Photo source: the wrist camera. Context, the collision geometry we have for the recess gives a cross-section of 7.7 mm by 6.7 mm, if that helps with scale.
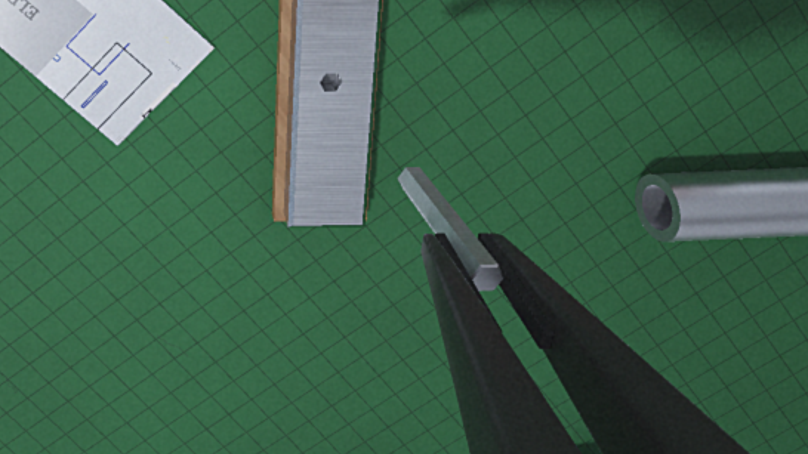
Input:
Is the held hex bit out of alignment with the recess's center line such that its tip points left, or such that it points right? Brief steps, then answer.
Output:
Tip at (410, 177)
30 mm back along its center line: (465, 250)
If it were straight, that would be at (460, 244)
The difference has a component of 6.8 px right
At about 4.92 px/mm, that's 6.8 / 4.92 = 1.4 mm
Its tail end leans asin(1.4 / 30) = 3° that way, so its tip points left
Answer: left
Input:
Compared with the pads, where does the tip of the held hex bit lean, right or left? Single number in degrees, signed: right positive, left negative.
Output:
-3
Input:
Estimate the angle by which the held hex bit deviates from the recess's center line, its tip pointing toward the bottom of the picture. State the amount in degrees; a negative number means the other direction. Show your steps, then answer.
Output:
Tip at (410, 177)
30 mm back along its center line: (465, 250)
If it were straight, that would be at (460, 244)
The difference has a component of 6.1 px toward the bottom of the picture
At about 4.38 px/mm, that's 6.1 / 4.38 = 1.4 mm
Its tail end leans asin(1.4 / 30) = 3° that way, so its tip points toward the top of the picture
Answer: -3
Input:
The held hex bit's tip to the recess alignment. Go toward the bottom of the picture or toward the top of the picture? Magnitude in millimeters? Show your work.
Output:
Tip at (410, 177), recess at (331, 82)
Gap along the axis ≈ 76.9 mm
Pushed straight in, it lands at (337, 78)
Its miss has a component of 4.4 px toward the top of the picture
Scale that way ≈ 2.7 px/mm
Offset = 4.4 / 2.7 = 1.6 mm
Answer: down, 1.6 mm
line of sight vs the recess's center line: 23 degrees
